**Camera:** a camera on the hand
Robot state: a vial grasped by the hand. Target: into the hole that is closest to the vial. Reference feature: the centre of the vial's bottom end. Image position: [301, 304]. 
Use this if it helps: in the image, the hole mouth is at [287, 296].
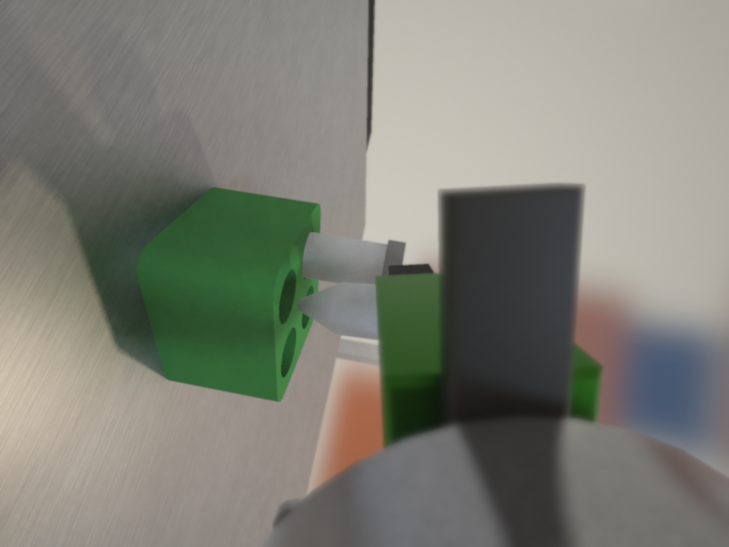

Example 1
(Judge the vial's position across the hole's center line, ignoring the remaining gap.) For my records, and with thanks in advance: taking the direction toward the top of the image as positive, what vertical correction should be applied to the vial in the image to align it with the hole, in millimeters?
+2 mm
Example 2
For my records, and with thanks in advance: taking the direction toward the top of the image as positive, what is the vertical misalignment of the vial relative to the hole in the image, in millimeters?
-2 mm
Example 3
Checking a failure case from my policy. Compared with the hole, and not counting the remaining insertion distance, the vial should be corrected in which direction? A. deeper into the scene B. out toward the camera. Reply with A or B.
B
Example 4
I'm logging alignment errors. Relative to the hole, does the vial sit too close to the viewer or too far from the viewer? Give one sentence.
It sits too far from the viewer.
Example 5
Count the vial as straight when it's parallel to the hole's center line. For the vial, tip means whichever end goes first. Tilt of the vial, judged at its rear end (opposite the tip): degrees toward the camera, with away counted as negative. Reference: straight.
21°
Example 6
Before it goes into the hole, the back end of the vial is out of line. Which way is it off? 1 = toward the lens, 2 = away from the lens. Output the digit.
1
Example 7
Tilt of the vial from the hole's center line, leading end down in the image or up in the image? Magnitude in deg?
4° down
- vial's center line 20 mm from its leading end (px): [343, 308]
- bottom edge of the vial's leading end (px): [300, 311]
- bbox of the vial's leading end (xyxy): [297, 298, 304, 311]
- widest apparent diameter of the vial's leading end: 13 px
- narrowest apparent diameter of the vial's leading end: 7 px
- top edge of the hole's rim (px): [293, 269]
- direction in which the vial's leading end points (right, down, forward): [-0.91, -0.05, 0.41]
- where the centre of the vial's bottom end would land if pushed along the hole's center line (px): [292, 303]
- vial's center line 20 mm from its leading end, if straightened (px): [348, 313]
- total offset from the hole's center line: 10 mm
